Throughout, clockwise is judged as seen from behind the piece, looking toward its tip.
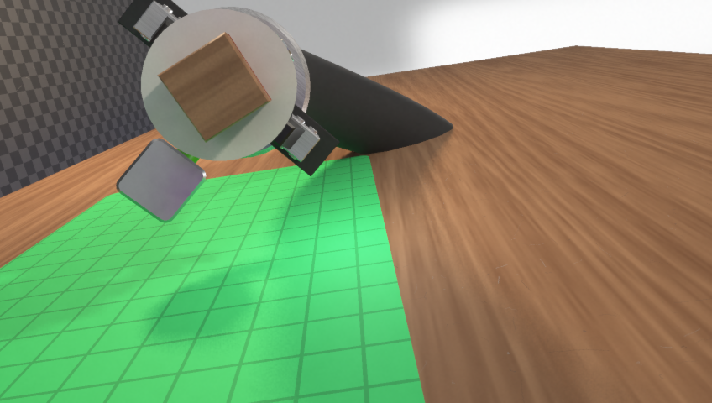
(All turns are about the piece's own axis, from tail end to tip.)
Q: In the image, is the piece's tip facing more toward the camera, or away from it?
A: toward
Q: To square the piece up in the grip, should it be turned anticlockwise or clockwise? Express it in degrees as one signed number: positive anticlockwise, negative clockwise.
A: -17.8
